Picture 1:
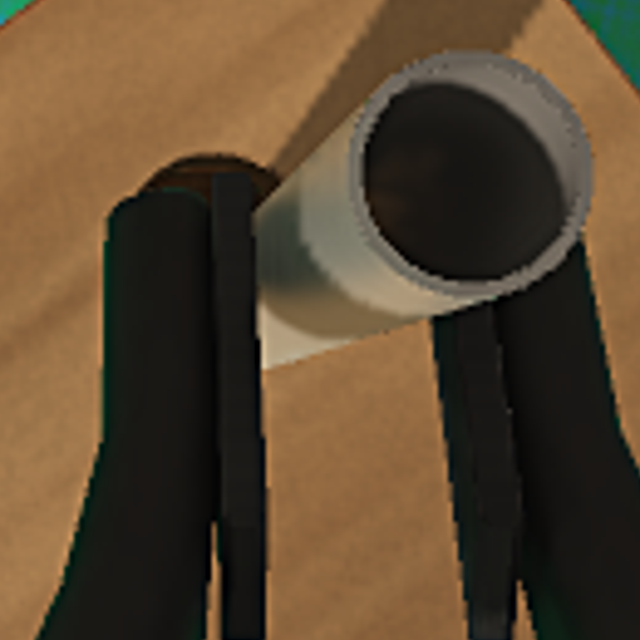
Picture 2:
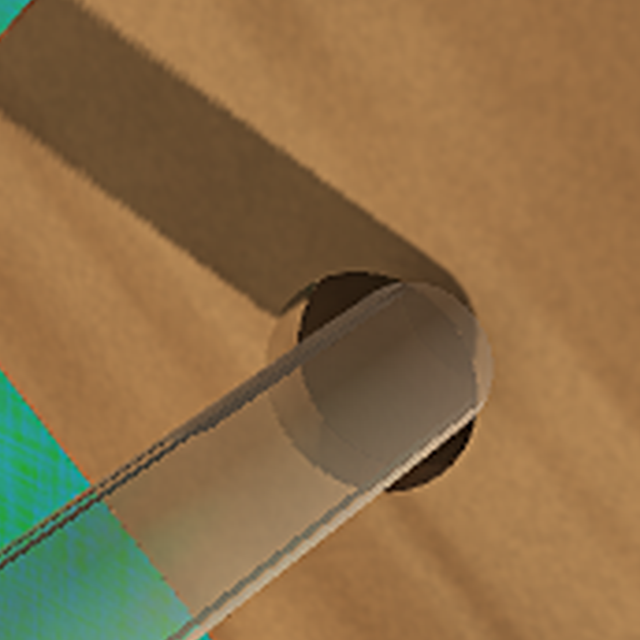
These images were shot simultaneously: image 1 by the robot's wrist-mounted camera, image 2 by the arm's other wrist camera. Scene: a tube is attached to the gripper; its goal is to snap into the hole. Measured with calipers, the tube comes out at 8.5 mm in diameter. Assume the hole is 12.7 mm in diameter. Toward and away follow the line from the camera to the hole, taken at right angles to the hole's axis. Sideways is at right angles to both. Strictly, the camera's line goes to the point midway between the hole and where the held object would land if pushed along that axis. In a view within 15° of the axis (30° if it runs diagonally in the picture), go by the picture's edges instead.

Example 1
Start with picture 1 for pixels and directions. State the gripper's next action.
Shift the tube 2.2 mm left and 3.8 mm toward the top of the picture. Then guide it straight in.
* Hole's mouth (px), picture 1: (218, 246)
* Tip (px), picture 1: (254, 304)
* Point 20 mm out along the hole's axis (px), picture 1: (238, 229)
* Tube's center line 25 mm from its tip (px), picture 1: (287, 283)
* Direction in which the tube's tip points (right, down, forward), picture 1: [-0.04, 0.11, 0.99]
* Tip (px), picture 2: (417, 360)
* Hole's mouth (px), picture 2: (368, 384)
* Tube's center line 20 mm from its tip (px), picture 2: (223, 503)
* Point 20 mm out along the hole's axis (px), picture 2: (183, 527)
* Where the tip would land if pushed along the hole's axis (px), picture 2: (431, 349)
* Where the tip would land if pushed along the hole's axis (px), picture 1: (252, 304)
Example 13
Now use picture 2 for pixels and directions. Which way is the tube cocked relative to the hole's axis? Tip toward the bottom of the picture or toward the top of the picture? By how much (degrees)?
0.8° down
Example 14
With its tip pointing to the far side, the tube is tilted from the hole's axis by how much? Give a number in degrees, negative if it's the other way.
-0.6
